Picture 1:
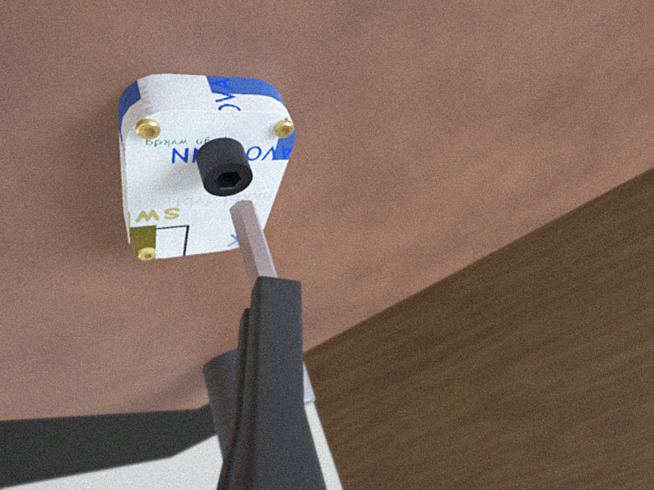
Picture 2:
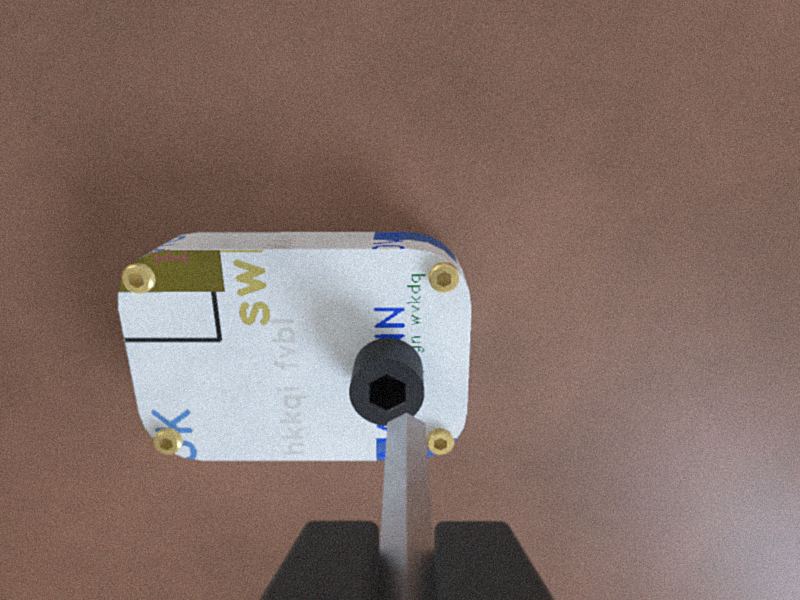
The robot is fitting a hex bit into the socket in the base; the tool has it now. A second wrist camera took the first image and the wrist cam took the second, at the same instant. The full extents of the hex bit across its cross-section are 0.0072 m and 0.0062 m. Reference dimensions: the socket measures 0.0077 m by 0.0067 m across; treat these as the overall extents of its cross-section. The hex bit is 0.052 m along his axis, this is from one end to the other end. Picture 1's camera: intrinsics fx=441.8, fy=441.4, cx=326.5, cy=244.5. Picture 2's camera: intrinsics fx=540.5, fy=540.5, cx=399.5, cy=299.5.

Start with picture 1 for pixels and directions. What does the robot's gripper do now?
Shift the hex bit 1.3 mm left and 3.4 mm away from the camera. Then slide it straight in.
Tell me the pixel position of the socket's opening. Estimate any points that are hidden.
[228, 180]
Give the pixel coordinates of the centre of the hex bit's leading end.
[242, 206]
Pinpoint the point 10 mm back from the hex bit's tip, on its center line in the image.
[251, 238]
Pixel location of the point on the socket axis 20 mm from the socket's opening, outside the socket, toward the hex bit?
[247, 239]
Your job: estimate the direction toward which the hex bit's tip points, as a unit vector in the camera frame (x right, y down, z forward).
[-0.32, -0.83, 0.46]
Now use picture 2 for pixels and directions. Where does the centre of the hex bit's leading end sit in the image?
[406, 430]
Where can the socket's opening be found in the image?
[386, 393]
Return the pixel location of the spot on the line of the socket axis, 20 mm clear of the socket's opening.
[382, 460]
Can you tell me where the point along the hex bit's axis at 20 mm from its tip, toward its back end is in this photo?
[406, 514]
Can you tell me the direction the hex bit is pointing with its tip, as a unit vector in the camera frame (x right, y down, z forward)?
[0.01, -0.32, 0.95]
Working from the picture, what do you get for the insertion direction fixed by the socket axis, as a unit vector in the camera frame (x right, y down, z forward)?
[0.01, -0.34, 0.94]
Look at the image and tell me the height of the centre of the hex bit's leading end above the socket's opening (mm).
12.1
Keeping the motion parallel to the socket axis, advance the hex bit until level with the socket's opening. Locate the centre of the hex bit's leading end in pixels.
[406, 393]
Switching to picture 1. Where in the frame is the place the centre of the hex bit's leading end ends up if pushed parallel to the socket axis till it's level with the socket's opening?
[230, 171]
